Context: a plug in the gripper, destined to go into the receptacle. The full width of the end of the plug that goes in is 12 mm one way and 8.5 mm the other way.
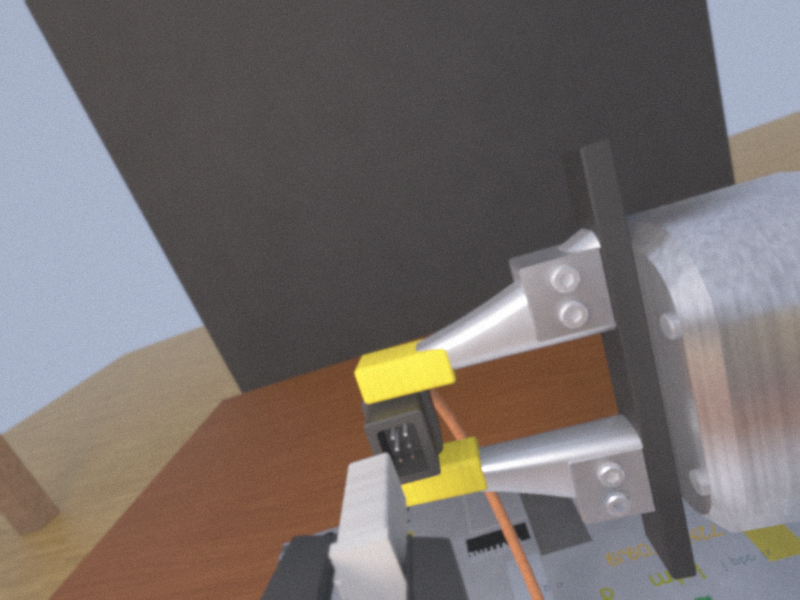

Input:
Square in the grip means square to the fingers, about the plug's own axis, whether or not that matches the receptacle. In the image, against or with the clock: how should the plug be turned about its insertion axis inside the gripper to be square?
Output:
with the clock

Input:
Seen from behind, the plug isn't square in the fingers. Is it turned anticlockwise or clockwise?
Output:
anticlockwise

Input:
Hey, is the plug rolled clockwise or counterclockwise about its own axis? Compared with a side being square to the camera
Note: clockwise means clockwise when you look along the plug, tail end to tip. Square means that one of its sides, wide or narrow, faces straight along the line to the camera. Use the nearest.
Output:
counterclockwise

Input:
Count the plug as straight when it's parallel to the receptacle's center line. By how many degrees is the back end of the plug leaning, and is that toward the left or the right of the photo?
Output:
2°, toward the right.

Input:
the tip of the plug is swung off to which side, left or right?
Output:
left

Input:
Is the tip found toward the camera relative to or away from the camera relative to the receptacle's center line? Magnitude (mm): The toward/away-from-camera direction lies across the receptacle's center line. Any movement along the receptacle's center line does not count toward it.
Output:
toward, 0.4 mm

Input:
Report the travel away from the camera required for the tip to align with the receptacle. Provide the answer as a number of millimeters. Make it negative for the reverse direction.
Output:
0.4

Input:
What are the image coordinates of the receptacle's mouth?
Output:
(402, 451)

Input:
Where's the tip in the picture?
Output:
(378, 482)

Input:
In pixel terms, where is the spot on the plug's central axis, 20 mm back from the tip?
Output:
(374, 563)

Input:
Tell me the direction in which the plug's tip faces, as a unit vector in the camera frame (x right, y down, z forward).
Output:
[-0.02, -0.23, 0.97]

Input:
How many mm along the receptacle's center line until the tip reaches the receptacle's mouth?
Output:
12.5 mm

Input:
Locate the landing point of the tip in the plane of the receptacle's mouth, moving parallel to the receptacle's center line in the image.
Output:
(381, 448)
